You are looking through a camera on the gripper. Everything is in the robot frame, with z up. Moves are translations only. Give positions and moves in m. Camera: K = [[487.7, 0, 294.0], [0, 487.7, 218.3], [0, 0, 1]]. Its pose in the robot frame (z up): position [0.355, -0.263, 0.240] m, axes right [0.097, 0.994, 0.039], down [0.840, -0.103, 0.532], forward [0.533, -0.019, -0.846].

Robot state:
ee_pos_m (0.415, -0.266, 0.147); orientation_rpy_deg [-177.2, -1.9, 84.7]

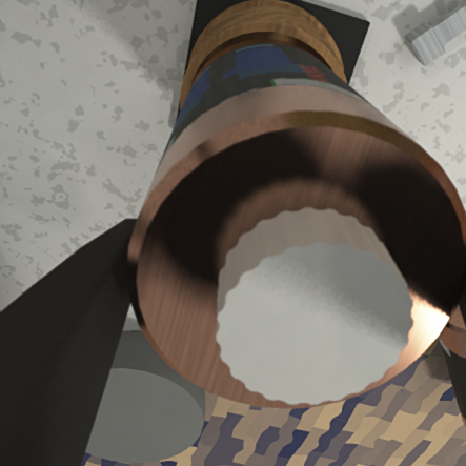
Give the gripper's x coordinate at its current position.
0.415 m

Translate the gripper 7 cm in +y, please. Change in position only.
(0.000, 0.070, 0.000)

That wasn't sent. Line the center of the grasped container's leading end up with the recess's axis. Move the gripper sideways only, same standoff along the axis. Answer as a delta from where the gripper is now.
(0.000, 0.000, 0.000)
